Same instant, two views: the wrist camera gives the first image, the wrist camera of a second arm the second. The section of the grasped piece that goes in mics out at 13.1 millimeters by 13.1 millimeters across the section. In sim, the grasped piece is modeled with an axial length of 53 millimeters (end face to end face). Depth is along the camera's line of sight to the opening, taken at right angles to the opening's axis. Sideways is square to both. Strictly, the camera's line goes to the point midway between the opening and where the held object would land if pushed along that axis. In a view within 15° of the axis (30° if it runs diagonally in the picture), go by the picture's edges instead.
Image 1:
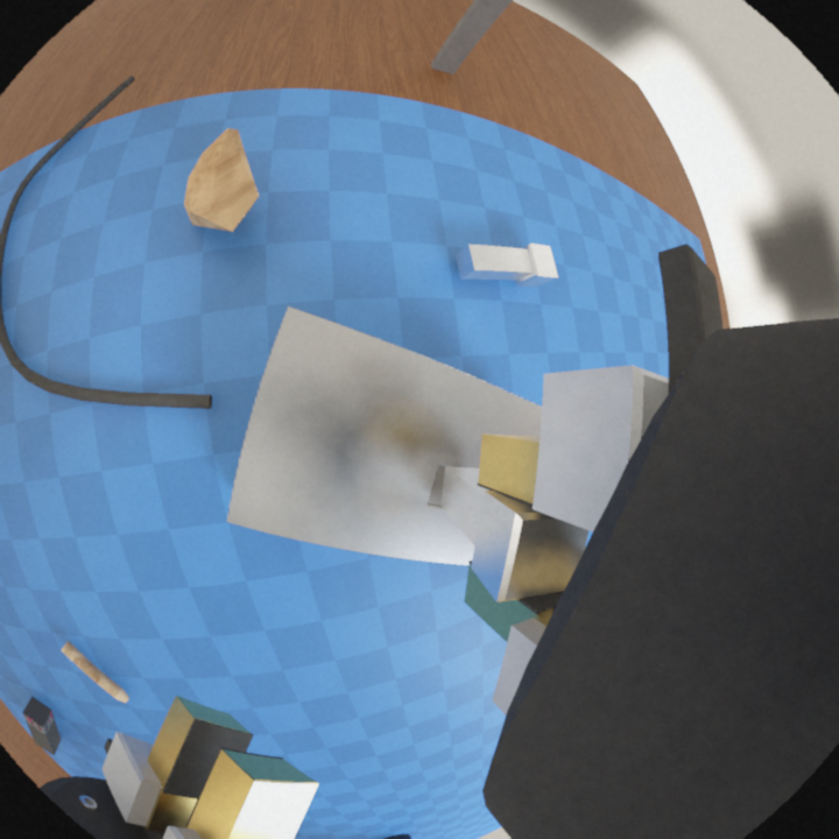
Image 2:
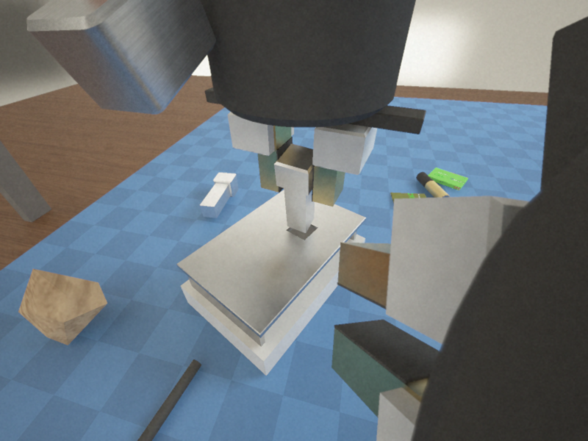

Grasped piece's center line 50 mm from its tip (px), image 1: x=543, y=552
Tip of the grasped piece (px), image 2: x=300, y=222
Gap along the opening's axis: 3.9 mm

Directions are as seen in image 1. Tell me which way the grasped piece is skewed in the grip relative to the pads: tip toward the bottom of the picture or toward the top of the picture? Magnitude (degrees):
Up, 3°
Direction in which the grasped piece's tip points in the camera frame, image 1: [-0.20, -0.07, 0.98]
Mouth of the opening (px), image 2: x=302, y=228
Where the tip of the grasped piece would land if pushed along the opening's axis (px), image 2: x=300, y=226
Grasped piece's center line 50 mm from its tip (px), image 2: x=299, y=160

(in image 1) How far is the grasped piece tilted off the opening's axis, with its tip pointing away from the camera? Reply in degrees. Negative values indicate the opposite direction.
9

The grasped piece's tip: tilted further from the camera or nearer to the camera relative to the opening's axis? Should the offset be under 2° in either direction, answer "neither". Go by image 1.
Further
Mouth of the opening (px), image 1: x=452, y=489
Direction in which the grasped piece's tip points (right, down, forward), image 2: [0.05, 0.64, 0.77]
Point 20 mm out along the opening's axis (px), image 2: x=302, y=204

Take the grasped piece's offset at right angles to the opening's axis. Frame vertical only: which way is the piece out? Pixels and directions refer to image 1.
Toward the top

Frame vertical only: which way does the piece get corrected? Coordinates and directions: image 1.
Toward the bottom
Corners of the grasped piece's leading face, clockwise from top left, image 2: x=296, y=212, x=314, y=218, x=305, y=233, x=287, y=226
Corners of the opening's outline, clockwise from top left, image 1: x=440, y=465, x=474, y=474, x=463, y=511, x=428, y=505
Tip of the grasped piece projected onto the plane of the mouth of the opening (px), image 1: x=456, y=484
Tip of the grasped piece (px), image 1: x=462, y=487

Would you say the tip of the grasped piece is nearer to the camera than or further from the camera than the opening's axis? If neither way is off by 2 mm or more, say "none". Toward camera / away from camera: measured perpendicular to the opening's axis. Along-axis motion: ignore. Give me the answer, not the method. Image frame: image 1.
none

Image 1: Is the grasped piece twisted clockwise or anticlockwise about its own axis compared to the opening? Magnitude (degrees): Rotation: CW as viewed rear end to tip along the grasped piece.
Anticlockwise, 12°

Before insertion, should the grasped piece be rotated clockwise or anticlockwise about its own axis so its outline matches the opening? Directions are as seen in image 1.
Clockwise

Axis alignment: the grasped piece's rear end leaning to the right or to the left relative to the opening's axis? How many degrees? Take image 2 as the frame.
Left, 2°

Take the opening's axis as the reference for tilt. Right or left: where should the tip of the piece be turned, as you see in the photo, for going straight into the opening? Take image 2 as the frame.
left

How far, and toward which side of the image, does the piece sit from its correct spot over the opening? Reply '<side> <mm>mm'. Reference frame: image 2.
left 1.0mm

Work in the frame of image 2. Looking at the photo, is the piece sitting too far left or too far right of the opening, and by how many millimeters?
Too far left, 1.0 mm
